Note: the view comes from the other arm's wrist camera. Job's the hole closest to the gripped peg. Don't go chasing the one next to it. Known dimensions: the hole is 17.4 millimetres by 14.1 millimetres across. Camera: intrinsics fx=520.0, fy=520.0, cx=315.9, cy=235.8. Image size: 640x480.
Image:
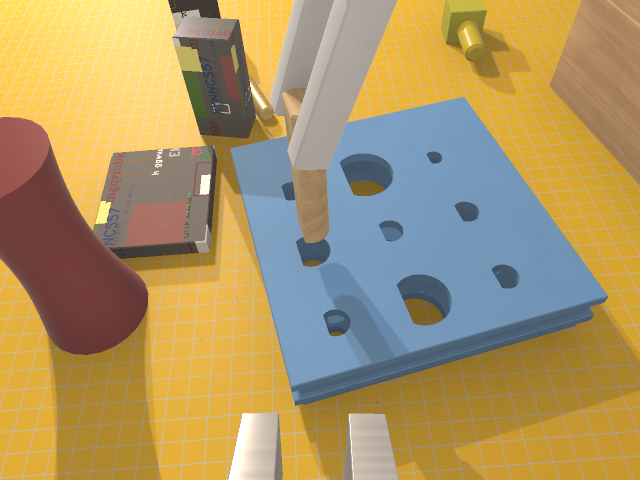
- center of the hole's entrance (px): (311, 250)
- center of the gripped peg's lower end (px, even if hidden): (311, 229)
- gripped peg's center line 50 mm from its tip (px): (302, 141)
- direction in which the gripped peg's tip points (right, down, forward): [0.05, 0.60, 0.80]
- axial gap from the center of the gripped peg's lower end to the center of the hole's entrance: 15.0 mm
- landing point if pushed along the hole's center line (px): (313, 250)
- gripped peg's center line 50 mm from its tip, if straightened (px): (303, 141)
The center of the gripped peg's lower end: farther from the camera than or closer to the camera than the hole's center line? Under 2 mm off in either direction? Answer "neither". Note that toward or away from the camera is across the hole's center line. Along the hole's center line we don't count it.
neither
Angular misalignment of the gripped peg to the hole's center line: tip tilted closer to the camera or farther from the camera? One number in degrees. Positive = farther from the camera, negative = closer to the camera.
-0.1
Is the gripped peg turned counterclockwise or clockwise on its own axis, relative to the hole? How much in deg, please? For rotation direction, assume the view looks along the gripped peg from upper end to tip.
0.0°
